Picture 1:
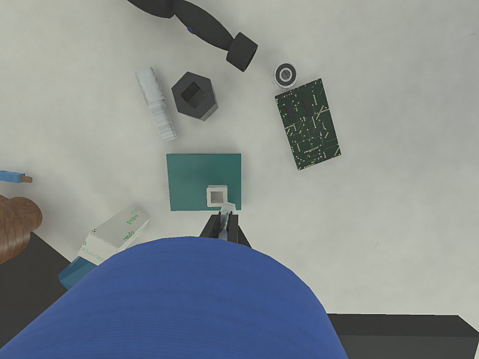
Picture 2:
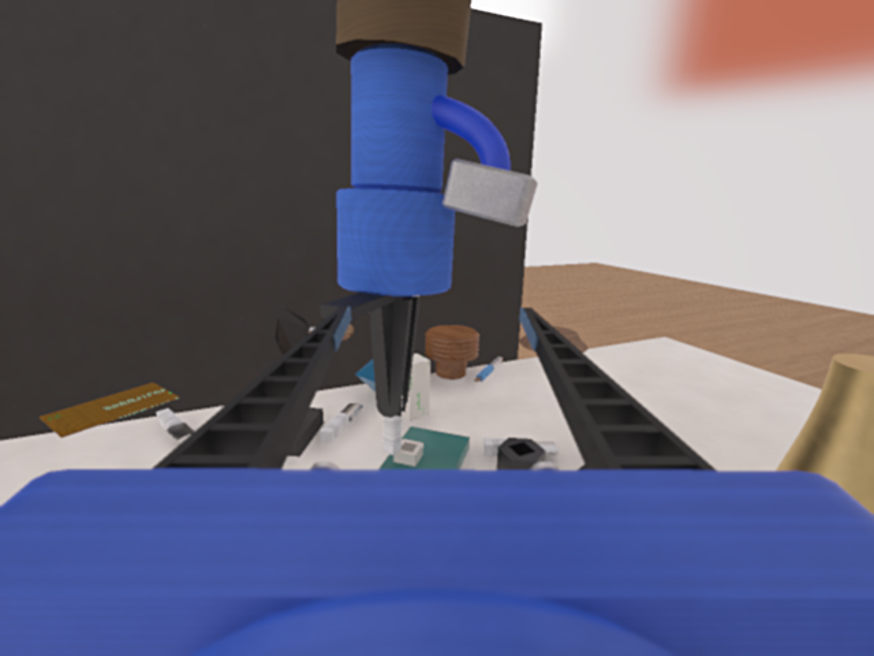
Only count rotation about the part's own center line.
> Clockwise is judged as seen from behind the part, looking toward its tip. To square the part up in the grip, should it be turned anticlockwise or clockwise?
Anticlockwise
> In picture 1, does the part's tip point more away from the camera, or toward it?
Away
